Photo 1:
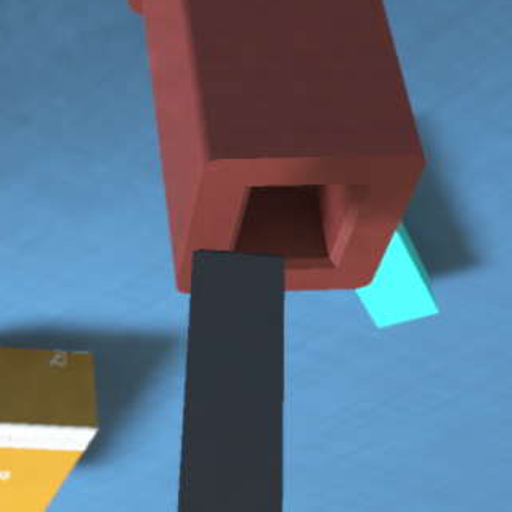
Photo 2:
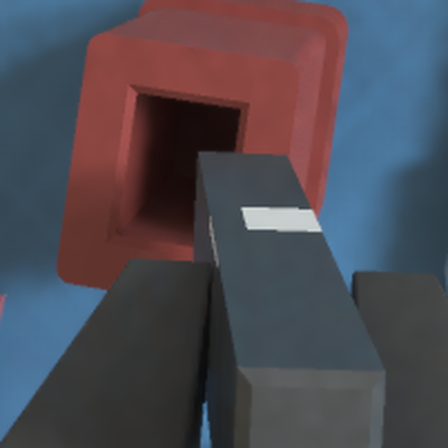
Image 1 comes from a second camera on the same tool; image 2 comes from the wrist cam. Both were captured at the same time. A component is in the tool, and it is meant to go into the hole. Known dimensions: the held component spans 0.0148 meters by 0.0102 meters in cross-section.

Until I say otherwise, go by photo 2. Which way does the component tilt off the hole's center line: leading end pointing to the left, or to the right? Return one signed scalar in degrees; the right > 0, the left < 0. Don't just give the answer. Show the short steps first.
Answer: Leading end at (238, 215)
50 mm back along its center line: (269, 333)
If it were straight, that would be at (176, 316)
The difference has a component of 91.8 px to the right
At about 11.32 px/mm, that's 91.8 / 11.32 = 8.1 mm
Its rear end leans asin(8.1 / 50) = 9° that way, so its leading end points to the left
Final answer: -9

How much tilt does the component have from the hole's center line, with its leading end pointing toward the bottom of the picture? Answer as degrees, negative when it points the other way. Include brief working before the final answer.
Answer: Leading end at (238, 215)
50 mm back along its center line: (269, 333)
If it were straight, that would be at (176, 316)
The difference has a component of 17.1 px toward the bottom of the picture
At about 11.39 px/mm, that's 17.1 / 11.39 = 1.5 mm
Its rear end leans asin(1.5 / 50) = 2° that way, so its leading end points toward the top of the picture
Final answer: -2

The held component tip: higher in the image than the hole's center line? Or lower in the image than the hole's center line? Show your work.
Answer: Leading end at (238, 215), hole at (177, 173)
Gap along the axis ≈ 8.2 mm
Pushed straight in, it lands at (246, 203)
Its miss has a component of 29.2 px toward the bottom of the picture
Scale that way ≈ 8.4 px/mm
Offset = 29.2 / 8.4 = 3.5 mm
Final answer: Lower

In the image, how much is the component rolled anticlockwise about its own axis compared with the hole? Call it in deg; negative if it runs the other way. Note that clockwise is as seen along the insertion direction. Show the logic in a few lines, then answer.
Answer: Across its leading end, its midline runs from (203, 214) to (274, 217)
Matched to the hole, that would run from (203, 211) to (274, 220)
So it's rolled about 5° anticlockwise
Final answer: 5
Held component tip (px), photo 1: (235, 281)
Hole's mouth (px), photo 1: (293, 229)
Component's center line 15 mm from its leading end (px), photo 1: (230, 400)
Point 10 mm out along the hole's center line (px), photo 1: (307, 302)
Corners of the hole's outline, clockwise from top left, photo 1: (253, 190), (361, 188), (330, 264), (231, 267)
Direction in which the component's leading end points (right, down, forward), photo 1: [0.10, -0.77, 0.63]
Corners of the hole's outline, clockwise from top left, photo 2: (135, 93), (240, 109), (219, 253), (115, 236)
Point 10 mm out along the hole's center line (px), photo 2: (165, 186)
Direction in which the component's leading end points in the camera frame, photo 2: [-0.08, -0.03, 1.00]
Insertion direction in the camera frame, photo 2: [0.08, 0.00, 1.00]
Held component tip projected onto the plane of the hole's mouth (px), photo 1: (225, 220)
